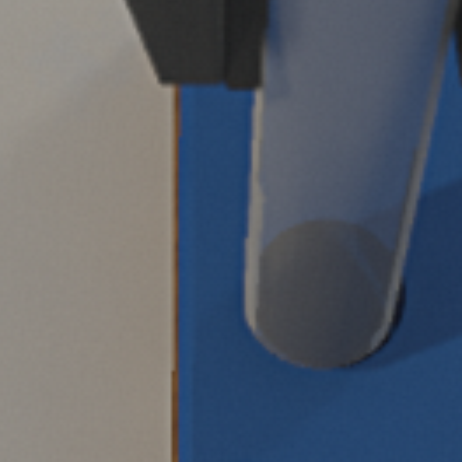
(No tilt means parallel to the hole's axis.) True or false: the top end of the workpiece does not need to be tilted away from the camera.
True
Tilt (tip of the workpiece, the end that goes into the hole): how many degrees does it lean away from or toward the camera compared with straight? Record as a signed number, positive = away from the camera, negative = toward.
-11°
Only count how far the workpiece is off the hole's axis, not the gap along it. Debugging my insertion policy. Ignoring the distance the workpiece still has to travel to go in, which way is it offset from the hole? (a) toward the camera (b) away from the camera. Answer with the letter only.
a
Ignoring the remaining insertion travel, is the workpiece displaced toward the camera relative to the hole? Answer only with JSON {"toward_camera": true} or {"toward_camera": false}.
{"toward_camera": true}
